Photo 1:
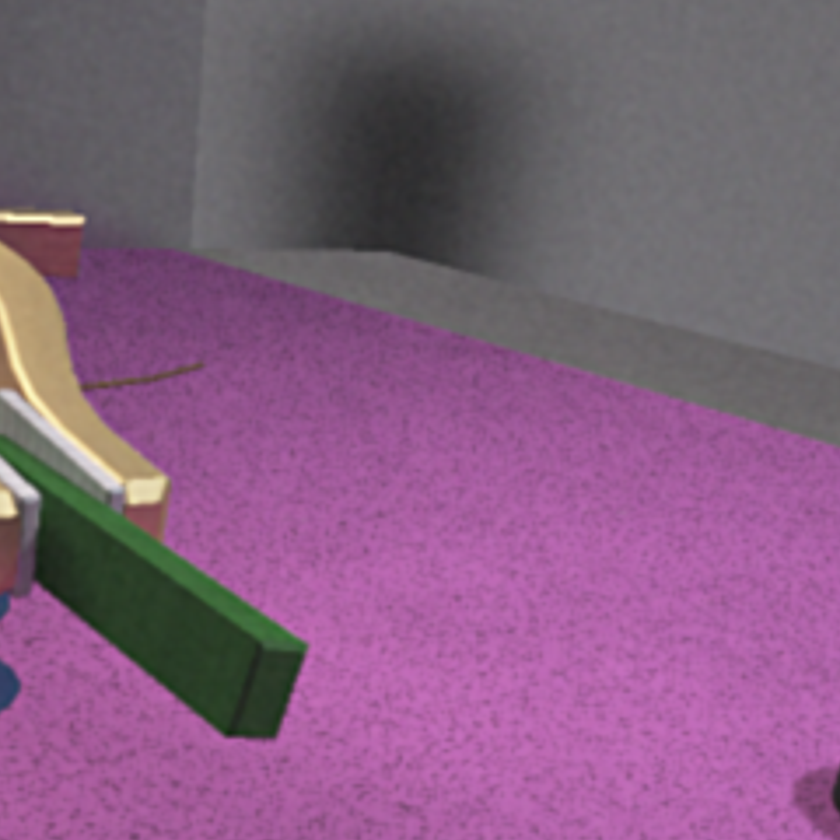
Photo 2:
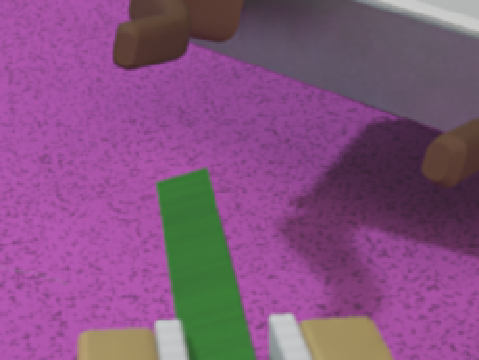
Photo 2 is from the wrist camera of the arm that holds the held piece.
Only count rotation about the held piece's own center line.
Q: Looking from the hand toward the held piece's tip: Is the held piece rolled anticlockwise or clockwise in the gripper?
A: anticlockwise
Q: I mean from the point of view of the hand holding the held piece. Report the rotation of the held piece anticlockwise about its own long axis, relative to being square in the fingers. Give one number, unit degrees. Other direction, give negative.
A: 14
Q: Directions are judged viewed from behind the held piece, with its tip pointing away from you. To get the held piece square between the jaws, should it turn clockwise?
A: yes
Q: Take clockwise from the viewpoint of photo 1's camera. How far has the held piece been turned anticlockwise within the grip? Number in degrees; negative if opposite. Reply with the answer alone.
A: -14
